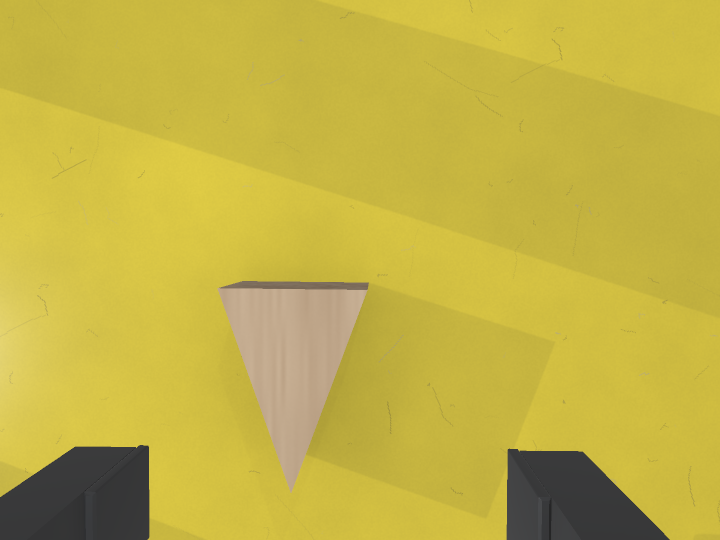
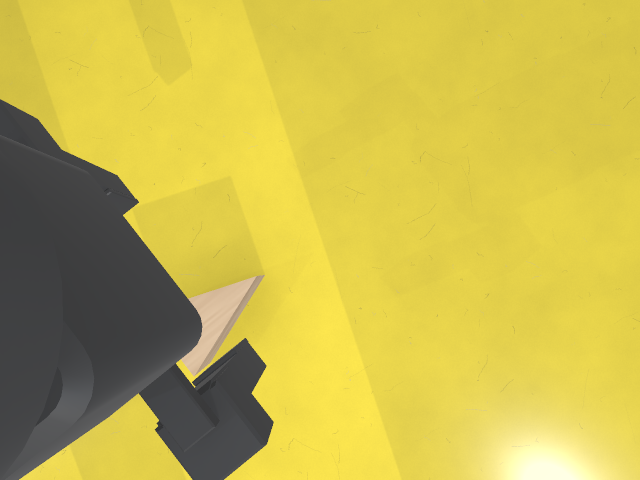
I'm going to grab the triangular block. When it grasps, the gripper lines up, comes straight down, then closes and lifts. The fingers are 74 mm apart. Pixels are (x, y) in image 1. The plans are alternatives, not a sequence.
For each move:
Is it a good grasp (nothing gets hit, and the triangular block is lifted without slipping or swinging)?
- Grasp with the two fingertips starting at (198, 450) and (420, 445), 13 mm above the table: Yes.
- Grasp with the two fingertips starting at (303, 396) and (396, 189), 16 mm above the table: No.
